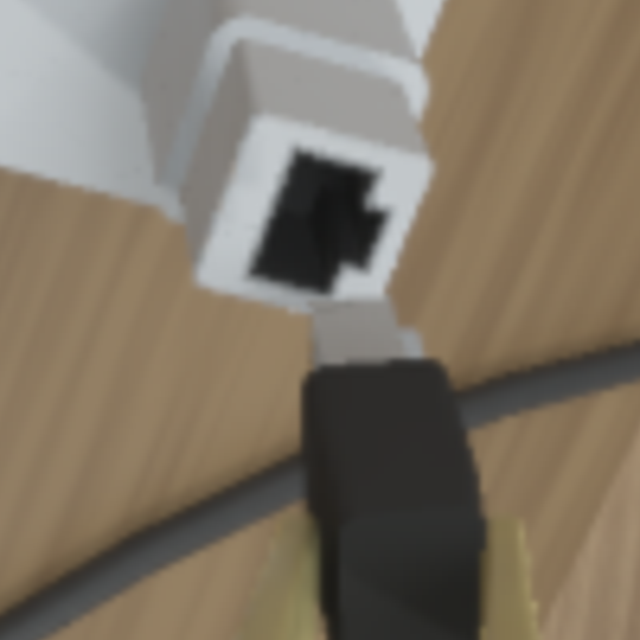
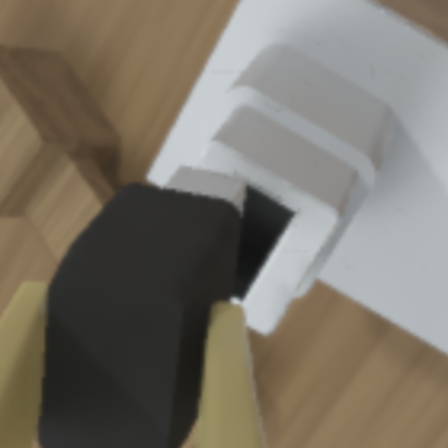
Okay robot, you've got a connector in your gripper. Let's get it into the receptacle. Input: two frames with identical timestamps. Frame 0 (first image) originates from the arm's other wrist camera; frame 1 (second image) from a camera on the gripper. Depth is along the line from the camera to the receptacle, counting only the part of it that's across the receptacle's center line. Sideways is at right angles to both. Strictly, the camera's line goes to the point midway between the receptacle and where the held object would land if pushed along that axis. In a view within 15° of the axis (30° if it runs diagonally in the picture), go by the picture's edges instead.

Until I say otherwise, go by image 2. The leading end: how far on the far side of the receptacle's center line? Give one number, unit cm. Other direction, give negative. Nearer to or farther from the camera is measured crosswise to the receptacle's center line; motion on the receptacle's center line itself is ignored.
-0.50
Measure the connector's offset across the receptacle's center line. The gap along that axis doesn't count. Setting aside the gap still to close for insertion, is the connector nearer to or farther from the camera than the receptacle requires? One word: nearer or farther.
nearer
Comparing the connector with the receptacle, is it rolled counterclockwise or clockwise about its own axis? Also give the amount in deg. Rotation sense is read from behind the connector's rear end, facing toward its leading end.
21.1 deg counterclockwise
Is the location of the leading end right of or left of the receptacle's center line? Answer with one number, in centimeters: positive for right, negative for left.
-0.37
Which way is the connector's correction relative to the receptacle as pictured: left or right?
Right
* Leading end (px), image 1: (349, 358)
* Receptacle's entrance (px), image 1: (312, 224)
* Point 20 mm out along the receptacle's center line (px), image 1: (342, 340)
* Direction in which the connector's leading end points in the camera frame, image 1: [-0.12, -0.49, 0.86]
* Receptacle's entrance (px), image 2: (239, 241)
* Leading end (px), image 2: (207, 225)
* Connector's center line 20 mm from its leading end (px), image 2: (157, 302)
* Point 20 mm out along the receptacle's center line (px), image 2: (198, 312)
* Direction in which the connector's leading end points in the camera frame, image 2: [0.21, -0.39, 0.90]
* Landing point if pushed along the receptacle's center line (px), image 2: (233, 186)
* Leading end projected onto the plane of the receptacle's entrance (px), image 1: (330, 284)
